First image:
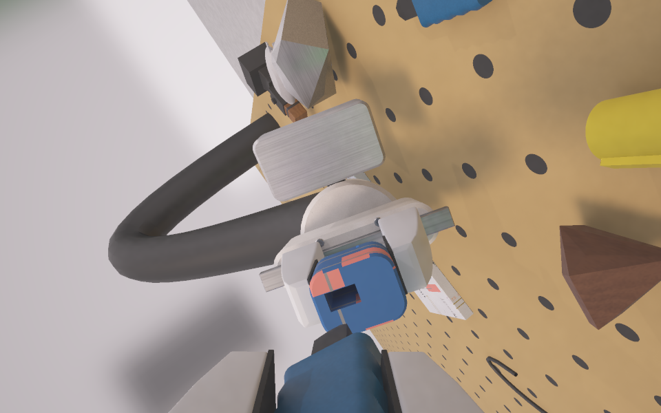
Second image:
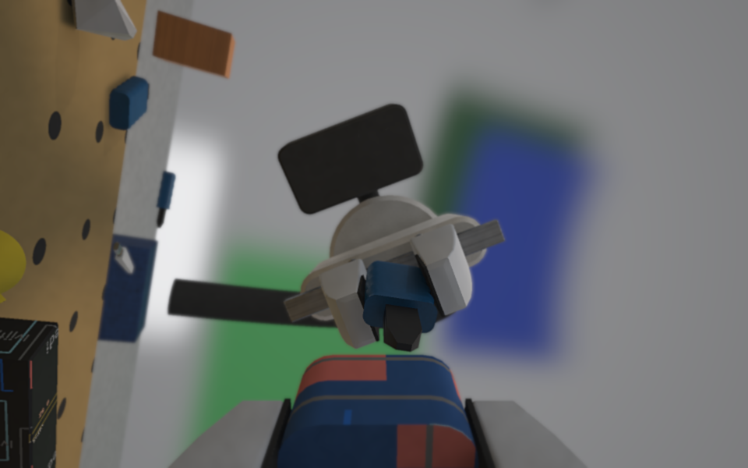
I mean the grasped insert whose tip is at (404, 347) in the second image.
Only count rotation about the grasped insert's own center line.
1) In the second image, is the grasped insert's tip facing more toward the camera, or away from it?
toward
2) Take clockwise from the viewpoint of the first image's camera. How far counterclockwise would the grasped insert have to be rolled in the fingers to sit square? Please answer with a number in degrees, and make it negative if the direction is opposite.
-29.9
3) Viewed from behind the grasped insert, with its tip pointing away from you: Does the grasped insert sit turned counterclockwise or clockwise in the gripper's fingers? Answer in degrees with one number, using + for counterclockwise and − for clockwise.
29.9
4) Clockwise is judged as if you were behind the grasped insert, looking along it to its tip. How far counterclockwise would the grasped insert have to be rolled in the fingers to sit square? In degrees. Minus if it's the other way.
-29.9
